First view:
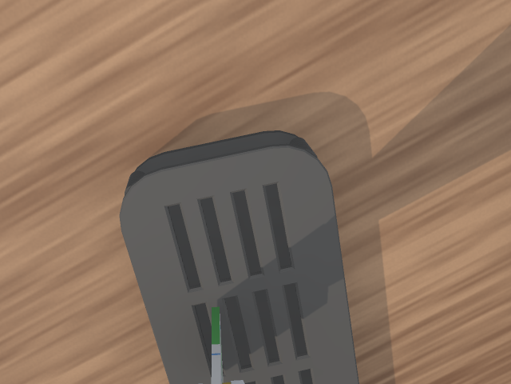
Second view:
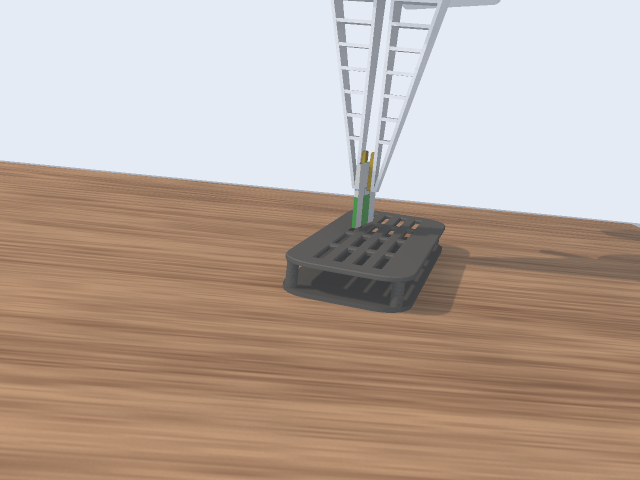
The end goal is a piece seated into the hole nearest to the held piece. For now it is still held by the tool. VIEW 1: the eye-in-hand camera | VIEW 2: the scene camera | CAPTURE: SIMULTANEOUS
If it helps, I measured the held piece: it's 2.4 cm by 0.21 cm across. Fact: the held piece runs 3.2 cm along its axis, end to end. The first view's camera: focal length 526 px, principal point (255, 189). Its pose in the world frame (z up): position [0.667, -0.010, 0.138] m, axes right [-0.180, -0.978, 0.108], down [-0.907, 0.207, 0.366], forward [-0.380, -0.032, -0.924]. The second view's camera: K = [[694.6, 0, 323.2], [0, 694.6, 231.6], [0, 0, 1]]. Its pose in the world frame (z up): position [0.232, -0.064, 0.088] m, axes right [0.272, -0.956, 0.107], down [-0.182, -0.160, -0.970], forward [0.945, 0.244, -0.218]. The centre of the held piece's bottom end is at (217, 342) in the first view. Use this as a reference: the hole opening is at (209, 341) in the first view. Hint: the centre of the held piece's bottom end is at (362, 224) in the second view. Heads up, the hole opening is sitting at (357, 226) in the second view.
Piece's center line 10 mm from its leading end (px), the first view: (217, 367)
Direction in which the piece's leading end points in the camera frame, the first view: [-0.07, -0.38, 0.92]
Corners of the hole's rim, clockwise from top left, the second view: (349, 230), (360, 222), (366, 222), (355, 231)
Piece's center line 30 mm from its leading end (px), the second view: (367, 166)
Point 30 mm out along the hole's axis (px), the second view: (364, 168)
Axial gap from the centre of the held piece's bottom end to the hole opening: 0.001 m
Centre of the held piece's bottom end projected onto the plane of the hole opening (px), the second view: (362, 227)
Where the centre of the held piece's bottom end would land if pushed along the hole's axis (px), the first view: (217, 339)

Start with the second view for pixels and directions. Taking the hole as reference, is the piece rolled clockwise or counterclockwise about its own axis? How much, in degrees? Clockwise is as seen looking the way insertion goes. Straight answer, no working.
Clockwise, 9 deg

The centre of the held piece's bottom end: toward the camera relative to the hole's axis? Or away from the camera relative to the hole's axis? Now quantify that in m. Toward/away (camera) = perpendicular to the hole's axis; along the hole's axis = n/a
0.000 m

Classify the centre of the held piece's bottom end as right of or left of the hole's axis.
Right

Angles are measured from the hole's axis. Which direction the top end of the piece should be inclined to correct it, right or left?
It should be inclined to the right.

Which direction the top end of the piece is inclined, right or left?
It is inclined to the left.

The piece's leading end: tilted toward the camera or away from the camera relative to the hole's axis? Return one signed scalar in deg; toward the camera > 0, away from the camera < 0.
0

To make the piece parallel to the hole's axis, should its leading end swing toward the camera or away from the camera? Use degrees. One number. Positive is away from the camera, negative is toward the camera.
0
